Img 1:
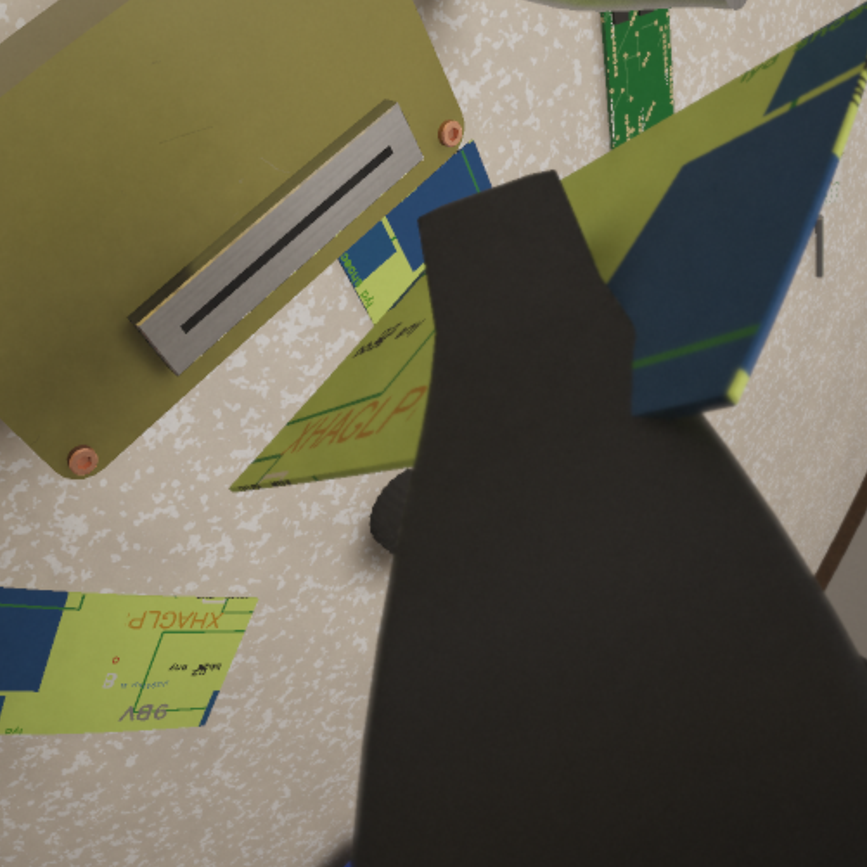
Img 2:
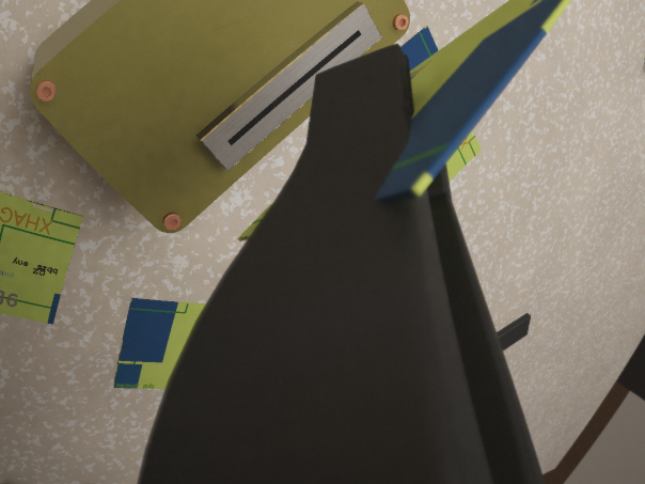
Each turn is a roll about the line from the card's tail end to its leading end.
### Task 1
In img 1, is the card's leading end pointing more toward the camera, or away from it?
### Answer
Away
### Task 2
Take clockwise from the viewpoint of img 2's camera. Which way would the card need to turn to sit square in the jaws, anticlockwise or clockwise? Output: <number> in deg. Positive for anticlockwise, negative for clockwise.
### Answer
4.4
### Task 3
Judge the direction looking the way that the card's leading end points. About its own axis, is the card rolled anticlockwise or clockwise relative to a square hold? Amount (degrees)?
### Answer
4.4° clockwise
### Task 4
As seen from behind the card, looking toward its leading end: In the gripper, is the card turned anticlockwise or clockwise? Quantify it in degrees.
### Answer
4.4° clockwise
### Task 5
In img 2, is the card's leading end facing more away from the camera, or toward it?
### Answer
Away
